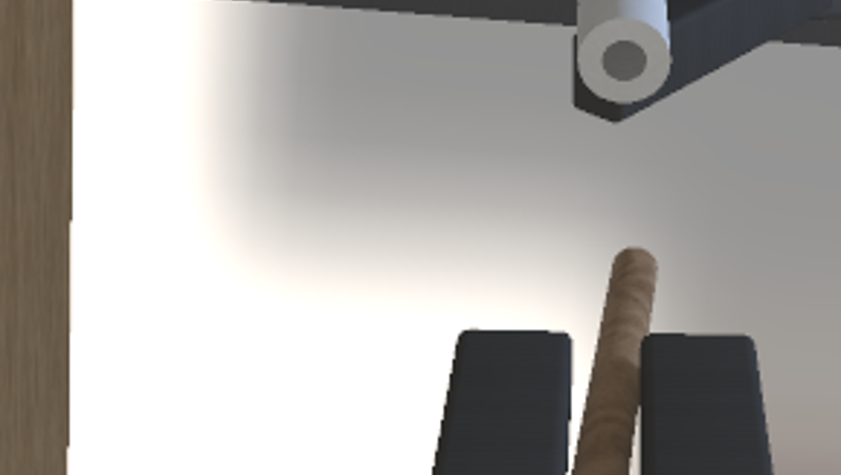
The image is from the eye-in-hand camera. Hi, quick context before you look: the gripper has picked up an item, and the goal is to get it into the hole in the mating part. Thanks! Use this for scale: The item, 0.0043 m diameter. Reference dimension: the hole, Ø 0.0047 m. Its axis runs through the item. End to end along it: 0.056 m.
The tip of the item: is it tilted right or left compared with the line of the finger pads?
Right
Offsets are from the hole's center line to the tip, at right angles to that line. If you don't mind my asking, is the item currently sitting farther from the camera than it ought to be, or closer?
farther
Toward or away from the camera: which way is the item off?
Away from the camera
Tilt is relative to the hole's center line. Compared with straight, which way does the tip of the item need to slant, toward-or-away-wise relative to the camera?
Toward the camera
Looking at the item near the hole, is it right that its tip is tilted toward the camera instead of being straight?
No
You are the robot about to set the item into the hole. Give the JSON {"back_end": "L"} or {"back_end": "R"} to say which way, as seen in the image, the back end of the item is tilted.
{"back_end": "L"}
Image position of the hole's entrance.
(624, 60)
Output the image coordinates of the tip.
(635, 266)
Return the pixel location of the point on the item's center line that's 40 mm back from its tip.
(605, 443)
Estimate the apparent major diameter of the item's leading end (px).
34 px
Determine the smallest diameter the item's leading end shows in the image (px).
32 px
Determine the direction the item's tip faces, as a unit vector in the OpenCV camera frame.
[0.03, -0.34, 0.94]
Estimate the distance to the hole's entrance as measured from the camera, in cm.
23.2 cm
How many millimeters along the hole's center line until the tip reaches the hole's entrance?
29.7 mm
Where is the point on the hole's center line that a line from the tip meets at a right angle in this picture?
(629, 196)
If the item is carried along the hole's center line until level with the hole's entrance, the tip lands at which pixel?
(629, 125)
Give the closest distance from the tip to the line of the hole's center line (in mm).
7.6 mm
